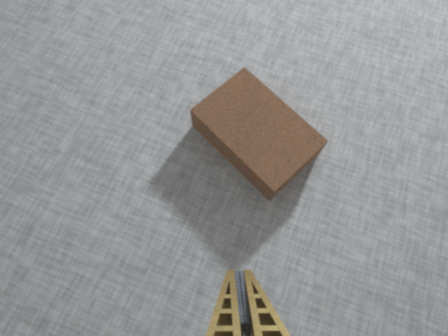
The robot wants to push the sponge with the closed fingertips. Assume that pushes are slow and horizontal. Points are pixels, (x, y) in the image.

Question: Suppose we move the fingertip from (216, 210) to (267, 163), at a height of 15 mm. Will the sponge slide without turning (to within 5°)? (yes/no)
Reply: no
